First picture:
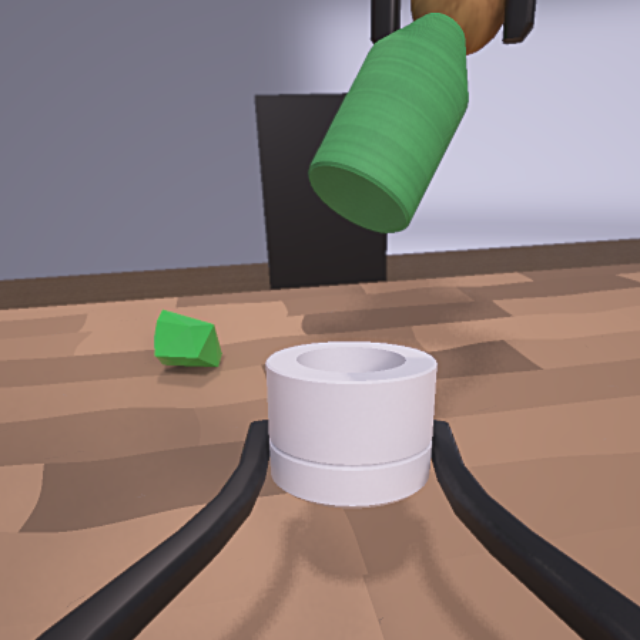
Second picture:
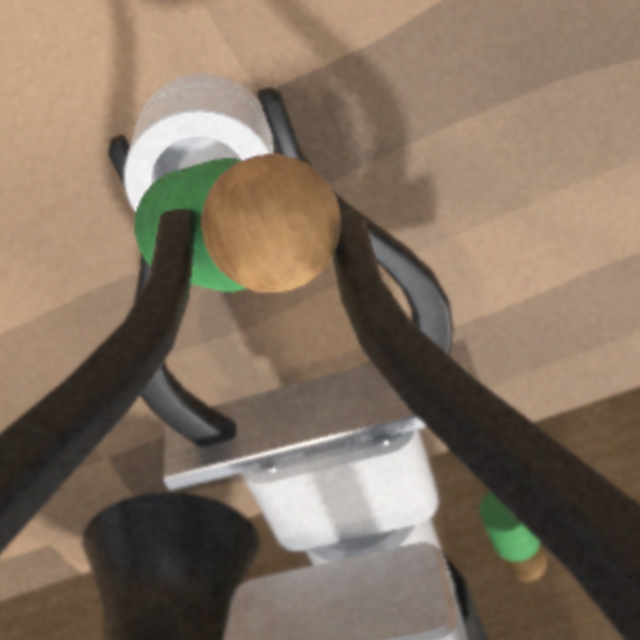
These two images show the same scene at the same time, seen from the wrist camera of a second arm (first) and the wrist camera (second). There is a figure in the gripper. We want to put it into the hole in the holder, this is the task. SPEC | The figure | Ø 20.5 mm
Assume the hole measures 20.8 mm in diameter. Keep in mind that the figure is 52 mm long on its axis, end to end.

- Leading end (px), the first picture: [357, 201]
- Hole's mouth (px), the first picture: [351, 358]
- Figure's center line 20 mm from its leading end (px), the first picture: [406, 105]
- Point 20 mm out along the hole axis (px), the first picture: [352, 248]
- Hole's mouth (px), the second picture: [199, 181]
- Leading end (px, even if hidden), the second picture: [189, 225]
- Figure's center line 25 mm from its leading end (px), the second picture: [231, 224]
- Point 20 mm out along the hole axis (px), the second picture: [195, 227]
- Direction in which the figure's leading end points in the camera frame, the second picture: [-0.31, 0.02, 0.95]
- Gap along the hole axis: 27.9 mm
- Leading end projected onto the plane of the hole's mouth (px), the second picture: [196, 160]
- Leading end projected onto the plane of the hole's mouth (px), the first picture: [355, 353]

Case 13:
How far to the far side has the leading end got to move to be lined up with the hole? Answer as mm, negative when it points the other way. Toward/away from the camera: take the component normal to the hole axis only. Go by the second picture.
+4.7

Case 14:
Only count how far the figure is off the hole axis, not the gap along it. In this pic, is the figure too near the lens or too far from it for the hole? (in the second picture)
Too near

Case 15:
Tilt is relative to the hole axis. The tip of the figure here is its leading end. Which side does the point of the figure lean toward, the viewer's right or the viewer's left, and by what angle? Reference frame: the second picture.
The viewer's left, 15°

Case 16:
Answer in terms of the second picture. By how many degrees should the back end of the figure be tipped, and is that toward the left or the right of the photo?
15°, toward the left.

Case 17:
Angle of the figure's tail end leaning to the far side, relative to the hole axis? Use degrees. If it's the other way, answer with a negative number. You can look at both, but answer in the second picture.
-31

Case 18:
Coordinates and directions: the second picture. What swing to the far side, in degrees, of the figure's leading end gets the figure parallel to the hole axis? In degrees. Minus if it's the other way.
-31

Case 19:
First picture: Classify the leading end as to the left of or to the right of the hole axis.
Right

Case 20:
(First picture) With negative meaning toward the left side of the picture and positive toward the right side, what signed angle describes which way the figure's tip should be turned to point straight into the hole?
+26°

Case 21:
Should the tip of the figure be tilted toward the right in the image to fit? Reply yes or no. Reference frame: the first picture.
yes
